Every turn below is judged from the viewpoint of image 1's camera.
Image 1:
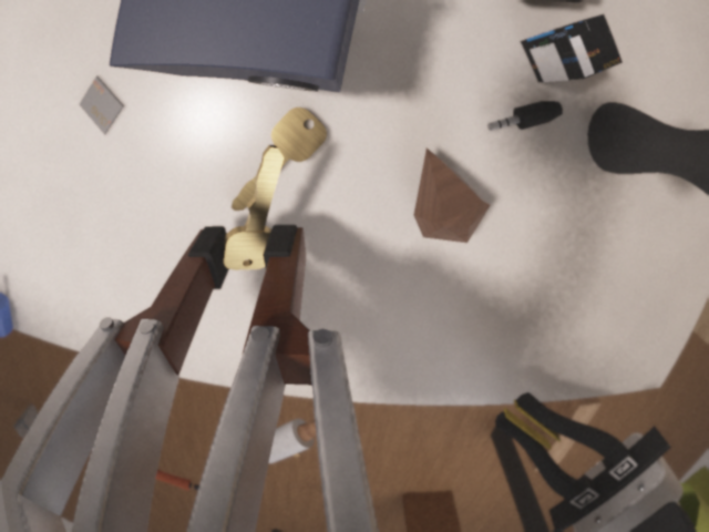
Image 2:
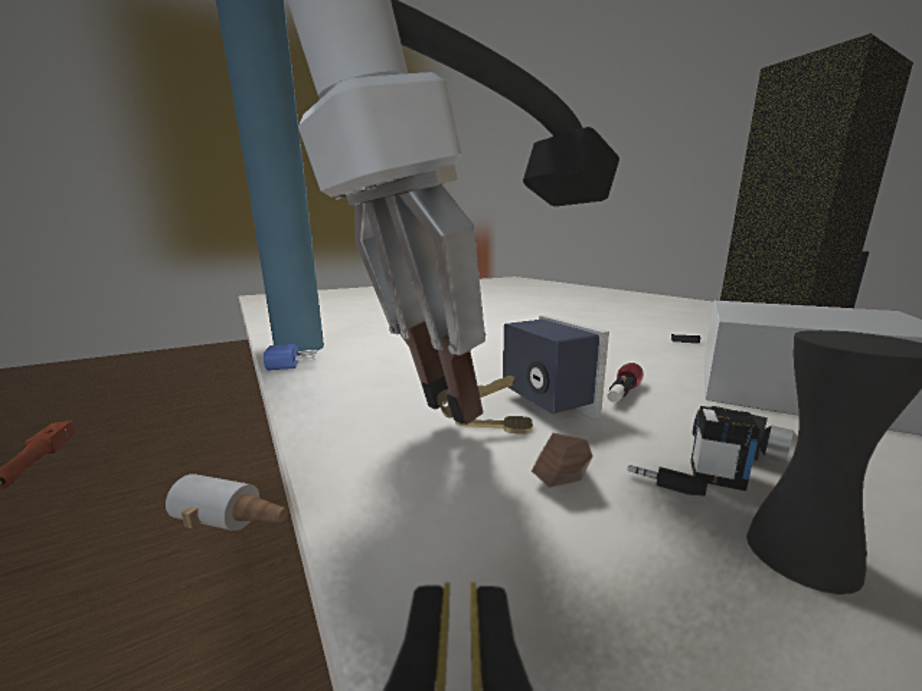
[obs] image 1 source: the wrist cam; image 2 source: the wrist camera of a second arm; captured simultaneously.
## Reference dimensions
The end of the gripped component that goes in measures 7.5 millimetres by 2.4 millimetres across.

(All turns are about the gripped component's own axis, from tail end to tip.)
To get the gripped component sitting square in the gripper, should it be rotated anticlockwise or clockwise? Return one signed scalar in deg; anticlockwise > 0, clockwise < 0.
-26.7
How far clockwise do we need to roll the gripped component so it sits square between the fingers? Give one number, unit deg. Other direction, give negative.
26.7
